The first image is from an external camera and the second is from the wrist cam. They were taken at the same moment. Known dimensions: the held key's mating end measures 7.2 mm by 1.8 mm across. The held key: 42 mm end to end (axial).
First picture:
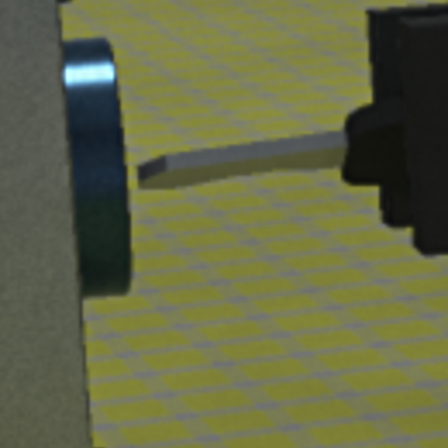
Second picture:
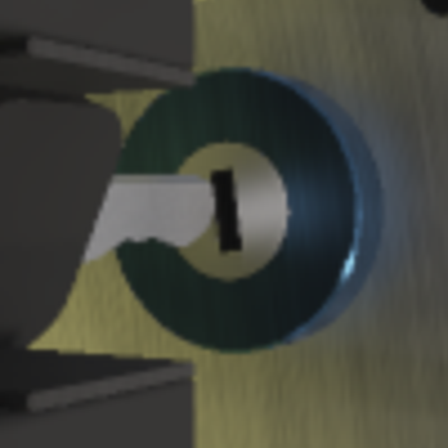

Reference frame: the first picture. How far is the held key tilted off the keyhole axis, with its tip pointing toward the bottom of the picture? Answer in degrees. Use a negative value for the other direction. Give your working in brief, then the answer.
Tip at [137, 177]
20 mm back along its center line: [322, 151]
If it were straight, that would be at [323, 161]
The difference has a component of 10.0 px toward the top of the picture
At about 9.35 px/mm, that's 10.0 / 9.35 = 1.1 mm
Its rear end leans asin(1.1 / 20) = 3° that way, so its tip points toward the bottom of the picture
Final answer: 3
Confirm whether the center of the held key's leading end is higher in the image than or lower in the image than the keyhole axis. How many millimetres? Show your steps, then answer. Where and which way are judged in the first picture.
Tip at [137, 177], keyhole at [118, 165]
Gap along the axis ≈ 1.9 mm
Pushed straight in, it lands at [119, 178]
Its miss has a component of 13.1 px toward the bottom of the picture
Scale that way ≈ 9.36 px/mm
Offset = 13.1 / 9.36 = 1.4 mm
Final answer: Lower, 1.4 mm
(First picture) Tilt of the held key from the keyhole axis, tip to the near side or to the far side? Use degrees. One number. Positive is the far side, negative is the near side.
-1
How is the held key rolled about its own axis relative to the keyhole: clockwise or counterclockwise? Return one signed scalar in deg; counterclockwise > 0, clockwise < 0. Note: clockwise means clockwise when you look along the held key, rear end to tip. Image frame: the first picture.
-32
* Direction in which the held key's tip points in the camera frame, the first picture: [-0.99, 0.14, -0.01]
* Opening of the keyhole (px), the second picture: [226, 210]
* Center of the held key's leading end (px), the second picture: [203, 213]
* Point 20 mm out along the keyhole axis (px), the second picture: [111, 213]
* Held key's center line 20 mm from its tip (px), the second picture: [94, 220]
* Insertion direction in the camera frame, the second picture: [0.63, -0.02, 0.77]
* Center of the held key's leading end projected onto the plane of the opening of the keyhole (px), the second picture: [213, 213]
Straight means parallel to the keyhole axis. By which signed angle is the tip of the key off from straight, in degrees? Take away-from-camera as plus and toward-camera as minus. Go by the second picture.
+3°
